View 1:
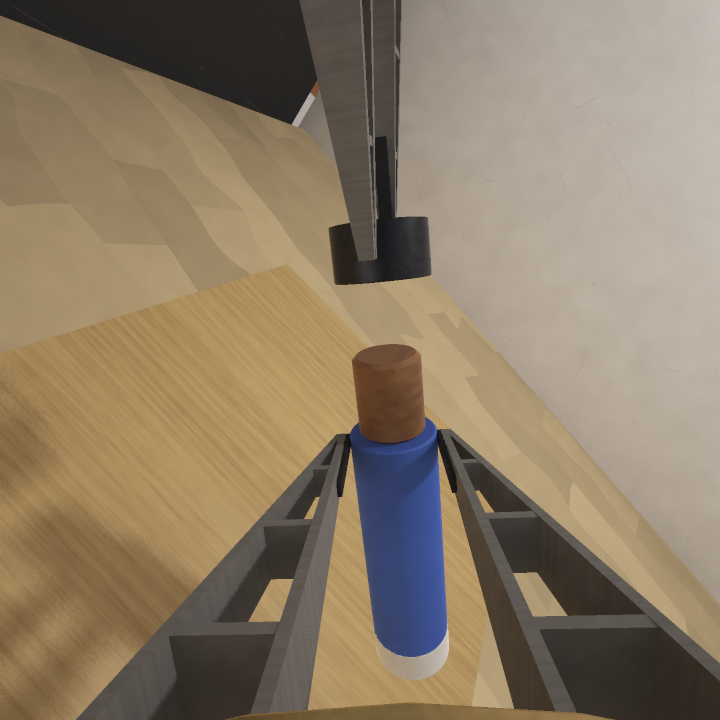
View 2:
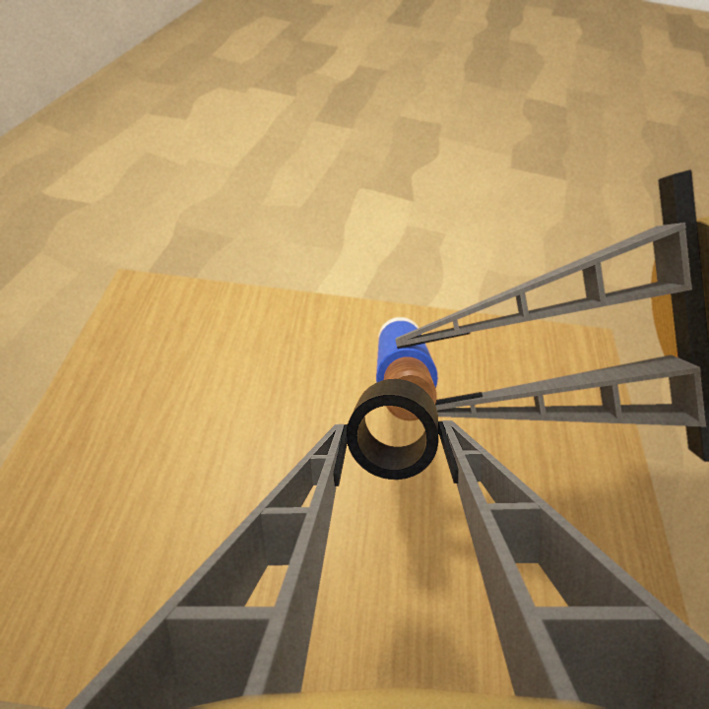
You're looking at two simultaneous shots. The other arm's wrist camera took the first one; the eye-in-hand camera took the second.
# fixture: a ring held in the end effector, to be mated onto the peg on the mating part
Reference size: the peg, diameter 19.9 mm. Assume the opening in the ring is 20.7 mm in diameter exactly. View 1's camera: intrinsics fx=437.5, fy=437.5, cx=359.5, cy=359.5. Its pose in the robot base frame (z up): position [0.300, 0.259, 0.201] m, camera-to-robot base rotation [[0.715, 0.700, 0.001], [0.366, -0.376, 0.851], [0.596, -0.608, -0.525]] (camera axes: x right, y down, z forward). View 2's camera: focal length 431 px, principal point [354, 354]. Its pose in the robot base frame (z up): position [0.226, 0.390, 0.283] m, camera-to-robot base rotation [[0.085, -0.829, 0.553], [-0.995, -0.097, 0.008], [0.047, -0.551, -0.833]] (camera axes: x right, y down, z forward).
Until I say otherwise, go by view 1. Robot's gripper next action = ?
Swing the ring's tail end 6.5 deg towards the camera, pivoting on its leading end. Move the ring 1.0 mm left and 5.8 mm towards the camera. Then slide it straight on.

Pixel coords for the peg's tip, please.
[385, 353]

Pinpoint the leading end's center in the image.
[382, 279]

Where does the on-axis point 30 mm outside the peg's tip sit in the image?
[375, 245]

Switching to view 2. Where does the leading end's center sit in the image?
[395, 418]

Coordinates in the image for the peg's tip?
[410, 397]

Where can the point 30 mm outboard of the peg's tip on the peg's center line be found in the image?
[415, 429]

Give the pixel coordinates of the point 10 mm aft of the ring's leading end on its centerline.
[393, 430]

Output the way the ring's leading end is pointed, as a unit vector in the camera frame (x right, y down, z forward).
[0.18, -0.25, 0.95]

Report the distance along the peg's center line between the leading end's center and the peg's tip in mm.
20.1 mm

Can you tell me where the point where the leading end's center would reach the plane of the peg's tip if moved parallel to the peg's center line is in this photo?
[394, 398]

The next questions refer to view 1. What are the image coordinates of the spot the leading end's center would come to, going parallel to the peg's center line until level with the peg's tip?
[388, 346]

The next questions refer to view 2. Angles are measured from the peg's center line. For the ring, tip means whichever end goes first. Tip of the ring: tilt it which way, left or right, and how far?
6.5° to the left

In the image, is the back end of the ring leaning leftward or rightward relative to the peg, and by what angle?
Leftward, 6.5°
